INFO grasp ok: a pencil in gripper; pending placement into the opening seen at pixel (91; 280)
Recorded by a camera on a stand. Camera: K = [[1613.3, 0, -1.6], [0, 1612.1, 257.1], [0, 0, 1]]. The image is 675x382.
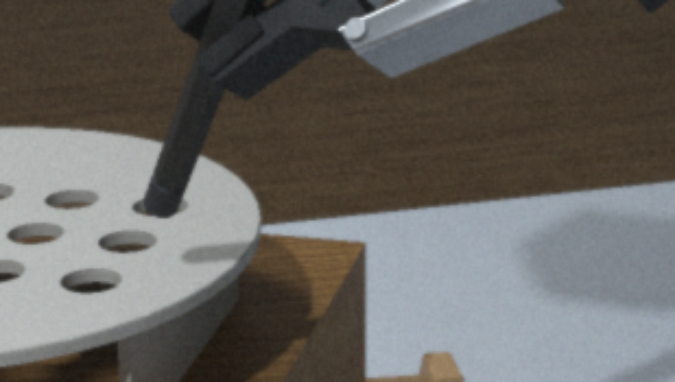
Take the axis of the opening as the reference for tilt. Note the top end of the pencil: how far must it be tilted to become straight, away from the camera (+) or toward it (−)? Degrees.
32°
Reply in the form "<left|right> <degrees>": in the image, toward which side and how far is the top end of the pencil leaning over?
right 14
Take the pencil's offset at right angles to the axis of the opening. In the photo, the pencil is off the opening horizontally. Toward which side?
The right side
